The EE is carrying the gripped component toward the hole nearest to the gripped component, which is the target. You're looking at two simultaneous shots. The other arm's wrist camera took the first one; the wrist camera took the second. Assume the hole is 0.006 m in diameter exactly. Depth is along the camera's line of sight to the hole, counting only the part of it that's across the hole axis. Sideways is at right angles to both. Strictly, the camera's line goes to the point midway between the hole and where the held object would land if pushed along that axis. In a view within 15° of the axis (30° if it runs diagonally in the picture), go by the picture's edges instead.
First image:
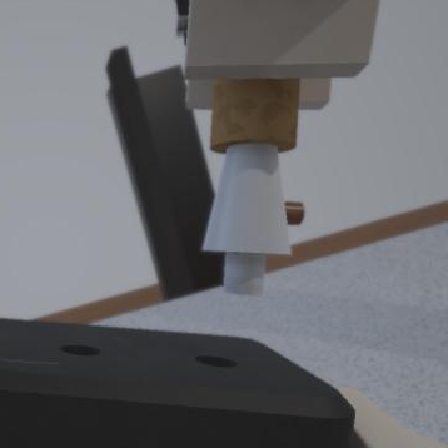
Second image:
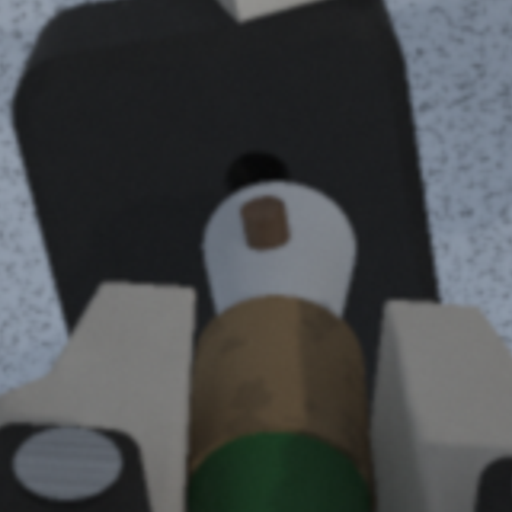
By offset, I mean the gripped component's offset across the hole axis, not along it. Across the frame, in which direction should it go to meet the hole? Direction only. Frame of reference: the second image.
left
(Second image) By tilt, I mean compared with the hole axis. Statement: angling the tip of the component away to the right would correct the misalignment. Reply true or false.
false
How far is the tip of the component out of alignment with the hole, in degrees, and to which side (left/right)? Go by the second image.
2 degrees, right
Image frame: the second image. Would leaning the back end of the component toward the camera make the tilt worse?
No
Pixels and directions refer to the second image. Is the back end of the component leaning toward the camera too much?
No
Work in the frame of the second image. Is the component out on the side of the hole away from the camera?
No
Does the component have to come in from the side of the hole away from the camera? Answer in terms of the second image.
No
